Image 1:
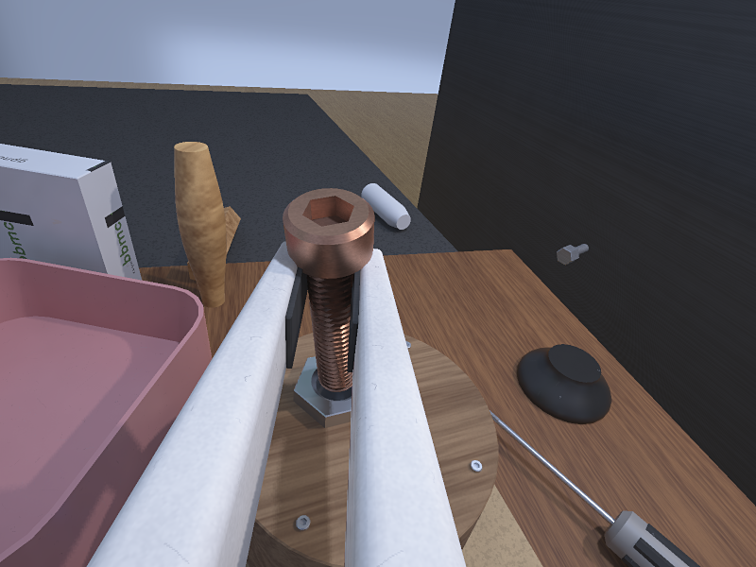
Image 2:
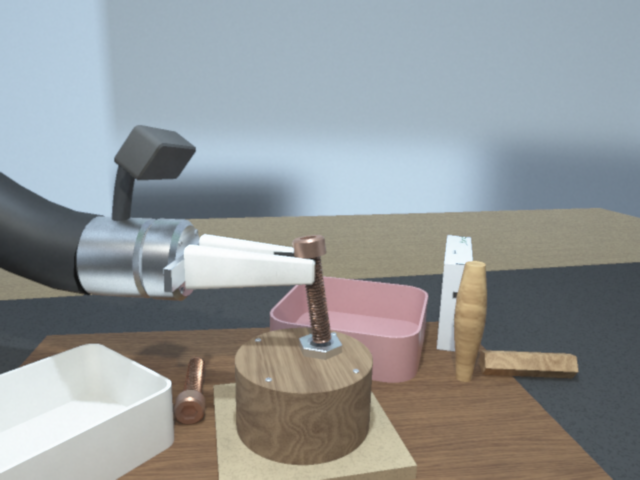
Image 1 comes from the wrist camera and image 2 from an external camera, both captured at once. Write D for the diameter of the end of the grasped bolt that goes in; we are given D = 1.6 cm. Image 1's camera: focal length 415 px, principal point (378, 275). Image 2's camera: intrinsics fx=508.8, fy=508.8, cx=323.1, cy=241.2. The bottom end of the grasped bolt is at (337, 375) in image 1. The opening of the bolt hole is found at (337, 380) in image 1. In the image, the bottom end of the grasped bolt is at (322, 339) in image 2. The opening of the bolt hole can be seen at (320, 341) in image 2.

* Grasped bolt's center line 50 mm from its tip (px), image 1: (333, 291)
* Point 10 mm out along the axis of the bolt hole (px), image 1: (338, 363)
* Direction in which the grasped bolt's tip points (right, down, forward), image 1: [-0.04, 0.71, 0.70]
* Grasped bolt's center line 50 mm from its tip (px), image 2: (313, 278)
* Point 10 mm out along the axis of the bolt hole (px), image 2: (320, 329)
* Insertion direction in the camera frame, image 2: [-0.02, 0.97, 0.25]
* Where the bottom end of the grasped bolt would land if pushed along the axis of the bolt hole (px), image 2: (322, 341)
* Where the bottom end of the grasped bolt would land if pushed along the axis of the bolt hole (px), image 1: (337, 378)

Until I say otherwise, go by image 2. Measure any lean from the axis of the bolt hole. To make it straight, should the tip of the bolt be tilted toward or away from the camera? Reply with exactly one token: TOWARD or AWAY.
AWAY

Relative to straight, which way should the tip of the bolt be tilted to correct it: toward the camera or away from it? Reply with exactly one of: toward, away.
away

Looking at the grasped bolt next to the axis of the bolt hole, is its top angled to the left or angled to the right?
Left

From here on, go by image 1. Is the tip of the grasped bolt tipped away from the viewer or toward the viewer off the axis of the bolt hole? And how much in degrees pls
Away, 9°

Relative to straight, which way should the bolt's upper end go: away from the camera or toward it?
Its upper end should go away from the camera.
